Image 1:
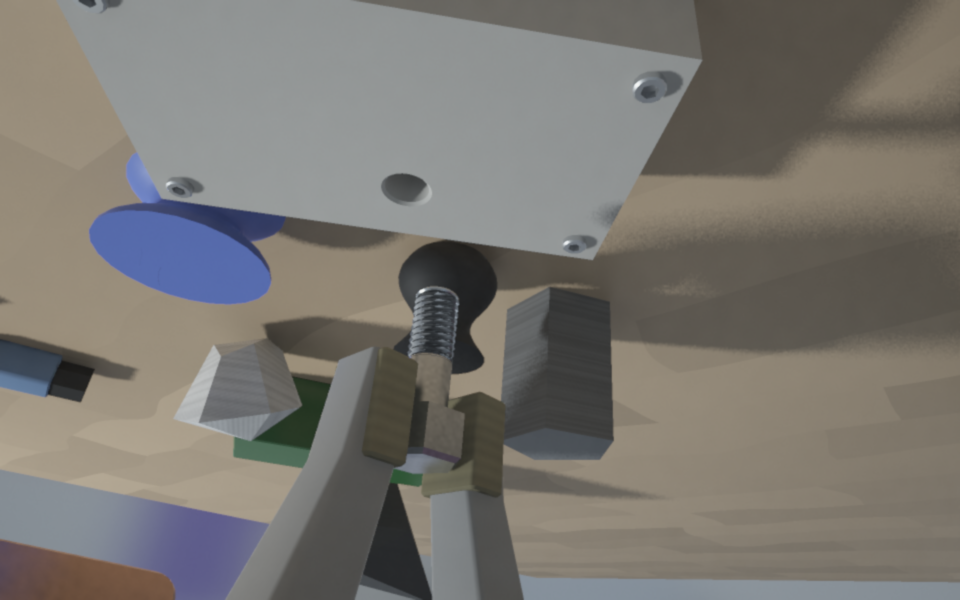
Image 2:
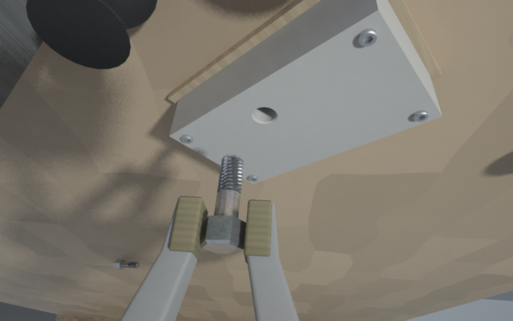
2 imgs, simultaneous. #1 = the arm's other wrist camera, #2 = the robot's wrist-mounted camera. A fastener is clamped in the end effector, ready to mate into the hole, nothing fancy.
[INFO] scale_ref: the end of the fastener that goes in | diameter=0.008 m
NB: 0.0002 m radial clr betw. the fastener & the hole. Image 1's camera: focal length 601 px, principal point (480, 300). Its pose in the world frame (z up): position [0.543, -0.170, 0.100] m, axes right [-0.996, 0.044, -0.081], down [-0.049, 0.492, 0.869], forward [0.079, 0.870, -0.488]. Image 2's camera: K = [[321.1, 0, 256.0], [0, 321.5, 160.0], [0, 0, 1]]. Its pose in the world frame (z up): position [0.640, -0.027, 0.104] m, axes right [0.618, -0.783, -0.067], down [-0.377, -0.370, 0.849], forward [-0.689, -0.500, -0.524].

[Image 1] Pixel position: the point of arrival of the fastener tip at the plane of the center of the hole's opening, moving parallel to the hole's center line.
(448, 213)
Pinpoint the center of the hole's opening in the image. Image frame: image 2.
(264, 115)
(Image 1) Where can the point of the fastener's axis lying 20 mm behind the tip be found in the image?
(425, 400)
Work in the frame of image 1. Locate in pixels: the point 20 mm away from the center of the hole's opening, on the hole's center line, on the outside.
(390, 280)
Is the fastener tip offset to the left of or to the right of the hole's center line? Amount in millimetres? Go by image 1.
9 mm right
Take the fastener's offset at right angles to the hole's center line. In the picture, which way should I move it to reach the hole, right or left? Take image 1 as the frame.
left
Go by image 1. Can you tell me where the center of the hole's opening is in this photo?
(406, 190)
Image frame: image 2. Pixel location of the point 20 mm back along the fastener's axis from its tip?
(226, 215)
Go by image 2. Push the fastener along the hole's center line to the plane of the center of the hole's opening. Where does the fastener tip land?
(238, 117)
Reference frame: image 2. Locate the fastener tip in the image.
(232, 160)
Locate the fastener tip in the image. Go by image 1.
(437, 296)
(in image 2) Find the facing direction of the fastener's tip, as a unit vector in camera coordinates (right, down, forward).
[0.06, -0.86, 0.51]
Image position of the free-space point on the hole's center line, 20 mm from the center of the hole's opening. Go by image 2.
(261, 161)
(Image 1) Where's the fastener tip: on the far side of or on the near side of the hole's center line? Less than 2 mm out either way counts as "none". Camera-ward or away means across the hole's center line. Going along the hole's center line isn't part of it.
far side
